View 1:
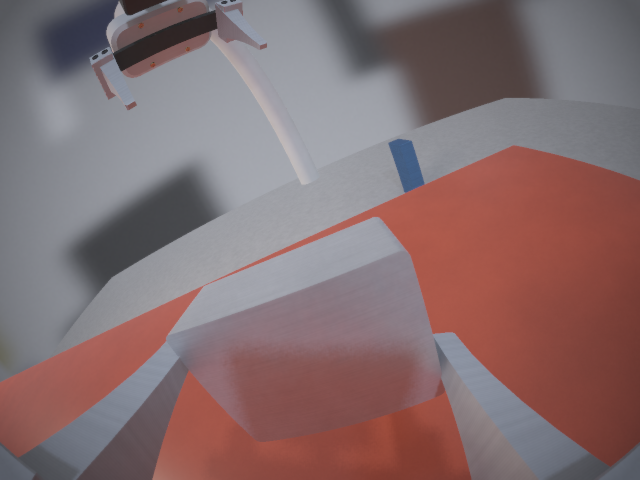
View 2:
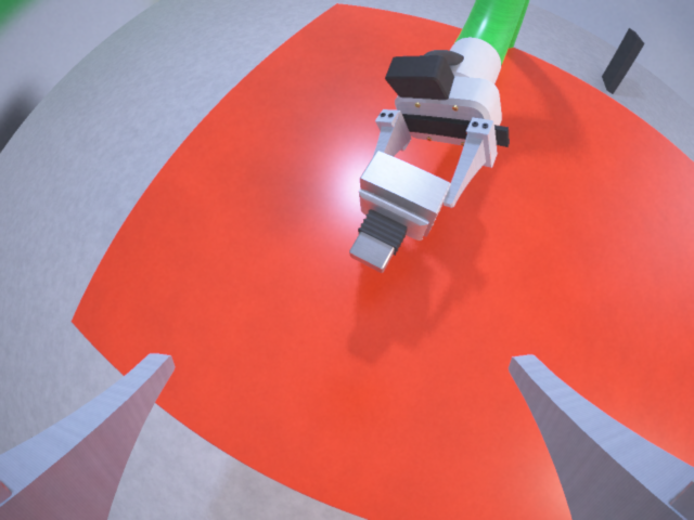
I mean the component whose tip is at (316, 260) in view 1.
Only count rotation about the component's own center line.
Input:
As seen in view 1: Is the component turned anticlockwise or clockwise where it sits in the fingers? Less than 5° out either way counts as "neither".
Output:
Anticlockwise
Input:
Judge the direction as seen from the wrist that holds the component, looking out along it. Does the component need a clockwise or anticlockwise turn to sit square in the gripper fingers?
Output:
Clockwise
